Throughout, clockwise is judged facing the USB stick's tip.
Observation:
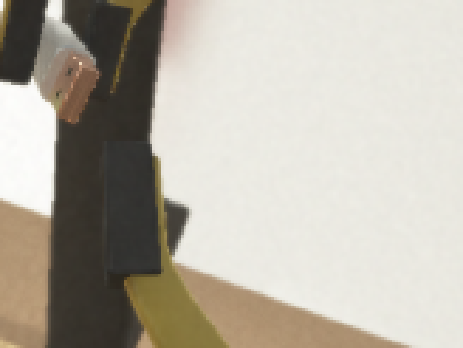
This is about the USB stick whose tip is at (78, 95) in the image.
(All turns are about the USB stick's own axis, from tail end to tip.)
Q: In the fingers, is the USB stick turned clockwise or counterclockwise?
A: Clockwise
